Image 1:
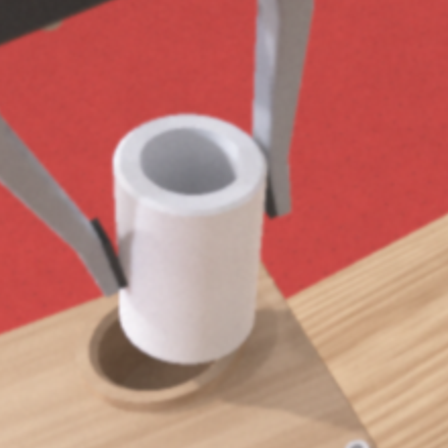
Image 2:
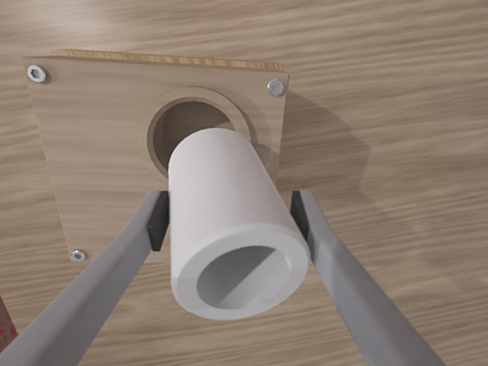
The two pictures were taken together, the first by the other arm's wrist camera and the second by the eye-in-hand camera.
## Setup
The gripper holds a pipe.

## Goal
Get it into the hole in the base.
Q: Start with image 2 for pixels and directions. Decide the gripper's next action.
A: Swing the pipe's back end 12 degrees left and 7 degrees to the near side, pivoting on its tip. Shift the pipe 9.6 mm left and 4.5 mm to the near side. Then push it straight in.
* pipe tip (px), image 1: (188, 312)
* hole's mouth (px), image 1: (159, 337)
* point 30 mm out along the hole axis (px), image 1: (134, 257)
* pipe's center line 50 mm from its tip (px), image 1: (191, 172)
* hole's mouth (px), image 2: (195, 145)
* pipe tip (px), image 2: (214, 169)
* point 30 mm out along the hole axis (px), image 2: (186, 173)
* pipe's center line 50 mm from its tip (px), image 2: (242, 268)
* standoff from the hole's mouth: 10.9 mm
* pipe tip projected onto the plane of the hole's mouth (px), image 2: (215, 160)
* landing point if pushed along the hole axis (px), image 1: (196, 340)
